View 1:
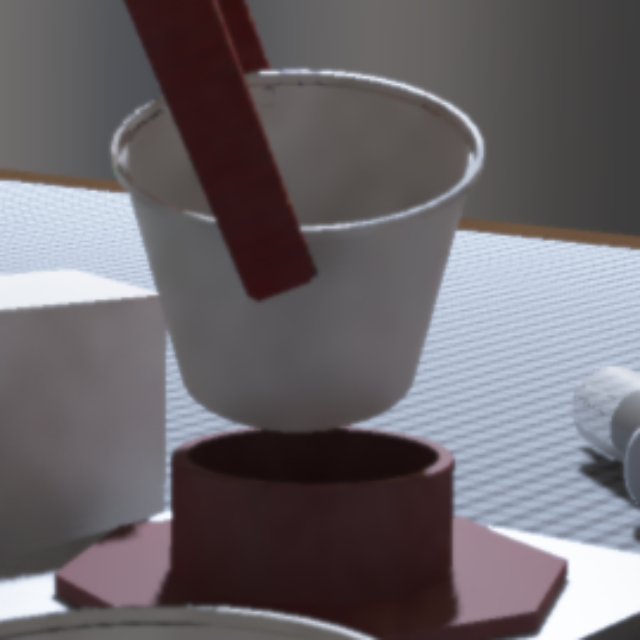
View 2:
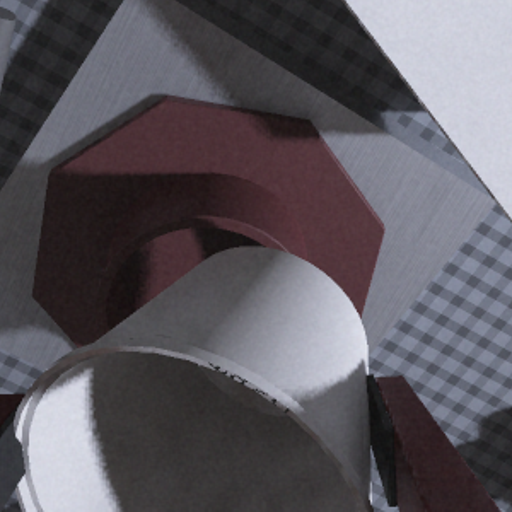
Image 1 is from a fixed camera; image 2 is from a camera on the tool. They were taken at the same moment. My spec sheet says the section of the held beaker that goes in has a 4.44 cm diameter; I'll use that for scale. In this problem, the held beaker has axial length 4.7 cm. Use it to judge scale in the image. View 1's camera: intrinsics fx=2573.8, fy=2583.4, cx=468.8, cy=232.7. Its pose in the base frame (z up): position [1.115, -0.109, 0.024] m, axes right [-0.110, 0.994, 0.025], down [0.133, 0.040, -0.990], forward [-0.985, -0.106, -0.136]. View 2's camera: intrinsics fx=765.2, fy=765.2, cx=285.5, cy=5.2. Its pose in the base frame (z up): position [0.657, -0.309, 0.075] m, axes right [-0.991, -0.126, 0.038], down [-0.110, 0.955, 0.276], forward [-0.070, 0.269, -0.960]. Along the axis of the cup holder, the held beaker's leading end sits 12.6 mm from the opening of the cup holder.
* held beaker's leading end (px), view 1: x=298, y=370
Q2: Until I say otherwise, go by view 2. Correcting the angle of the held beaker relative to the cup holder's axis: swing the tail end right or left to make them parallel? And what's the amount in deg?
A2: right, 19 degrees
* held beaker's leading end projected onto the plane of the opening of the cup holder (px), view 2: x=269, y=298
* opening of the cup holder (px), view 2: x=203, y=312
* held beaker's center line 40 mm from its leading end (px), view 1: x=298, y=180
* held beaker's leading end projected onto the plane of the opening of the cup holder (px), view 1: x=297, y=435
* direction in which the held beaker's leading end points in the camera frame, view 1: [-0.03, 0.89, 0.46]
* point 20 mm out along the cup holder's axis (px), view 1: x=315, y=347
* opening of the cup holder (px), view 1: x=313, y=454
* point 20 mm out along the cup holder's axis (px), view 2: x=197, y=374
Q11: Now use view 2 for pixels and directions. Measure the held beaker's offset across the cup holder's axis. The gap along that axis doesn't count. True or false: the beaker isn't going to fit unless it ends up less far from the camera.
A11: False
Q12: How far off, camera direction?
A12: 4 mm too close to the camera.
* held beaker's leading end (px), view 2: x=270, y=334
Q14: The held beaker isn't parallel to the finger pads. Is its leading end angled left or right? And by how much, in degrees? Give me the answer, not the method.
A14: right, 19 degrees
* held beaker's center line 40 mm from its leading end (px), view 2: x=198, y=483
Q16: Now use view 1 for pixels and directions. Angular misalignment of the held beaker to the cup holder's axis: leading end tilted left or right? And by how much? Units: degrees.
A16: right, 1 degree
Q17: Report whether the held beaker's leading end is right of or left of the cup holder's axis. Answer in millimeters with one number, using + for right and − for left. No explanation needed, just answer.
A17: -3
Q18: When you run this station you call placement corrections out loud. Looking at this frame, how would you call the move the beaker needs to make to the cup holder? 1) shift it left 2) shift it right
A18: 2
